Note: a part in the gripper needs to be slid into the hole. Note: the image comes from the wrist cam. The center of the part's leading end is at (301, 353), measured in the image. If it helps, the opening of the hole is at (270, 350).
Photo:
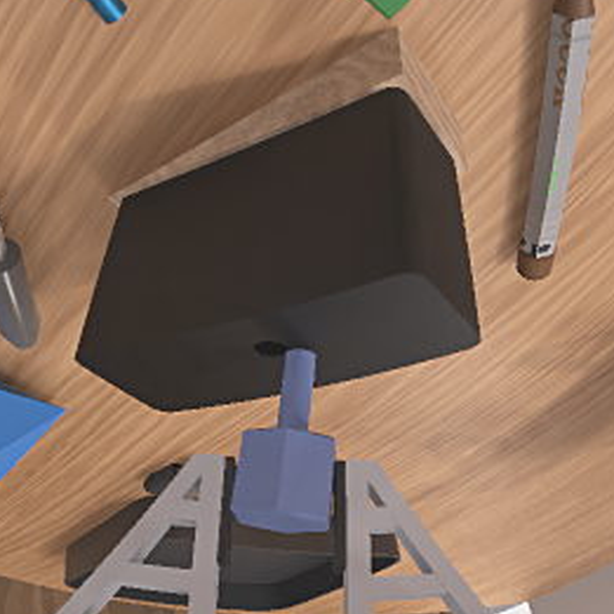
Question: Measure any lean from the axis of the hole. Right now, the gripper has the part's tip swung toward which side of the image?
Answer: Right
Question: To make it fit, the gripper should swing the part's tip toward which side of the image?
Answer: Left
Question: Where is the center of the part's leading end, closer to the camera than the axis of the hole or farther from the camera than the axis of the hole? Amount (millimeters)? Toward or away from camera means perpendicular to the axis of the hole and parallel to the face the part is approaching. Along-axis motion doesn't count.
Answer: 0.0 mm
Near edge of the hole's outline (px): (270, 342)
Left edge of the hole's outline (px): (253, 348)
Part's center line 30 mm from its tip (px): (281, 516)
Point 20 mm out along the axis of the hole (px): (260, 454)
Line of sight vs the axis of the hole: 63°
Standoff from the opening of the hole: 0.3 mm
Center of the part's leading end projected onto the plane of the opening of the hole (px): (301, 352)
